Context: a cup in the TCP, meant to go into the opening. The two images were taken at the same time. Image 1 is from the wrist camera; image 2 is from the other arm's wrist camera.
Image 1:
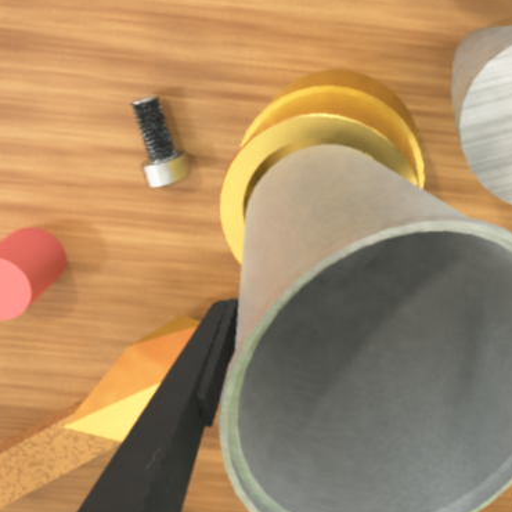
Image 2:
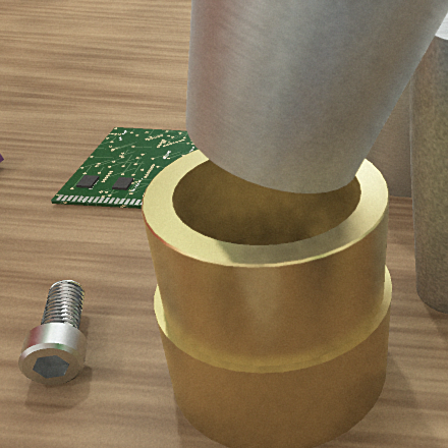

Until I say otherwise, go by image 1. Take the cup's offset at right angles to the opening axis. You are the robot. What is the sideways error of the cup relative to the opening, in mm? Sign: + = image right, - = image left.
+1 mm
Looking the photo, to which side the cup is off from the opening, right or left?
Right
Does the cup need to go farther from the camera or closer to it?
Farther from the camera, by 4 mm.
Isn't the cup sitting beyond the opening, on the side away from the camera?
No
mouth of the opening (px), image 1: [320, 212]
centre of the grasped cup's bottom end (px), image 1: [323, 217]
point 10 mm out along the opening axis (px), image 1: [316, 228]
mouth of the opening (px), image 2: [268, 190]
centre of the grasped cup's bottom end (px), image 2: [275, 140]
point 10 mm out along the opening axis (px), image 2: [265, 151]
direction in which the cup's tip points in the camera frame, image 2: [-0.34, 0.75, 0.57]
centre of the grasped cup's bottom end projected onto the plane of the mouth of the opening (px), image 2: [278, 182]
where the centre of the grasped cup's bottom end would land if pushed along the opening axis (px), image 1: [327, 201]
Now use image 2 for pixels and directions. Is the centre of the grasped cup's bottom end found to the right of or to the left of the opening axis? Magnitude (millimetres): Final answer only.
right, 2 mm
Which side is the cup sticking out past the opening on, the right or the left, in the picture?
right
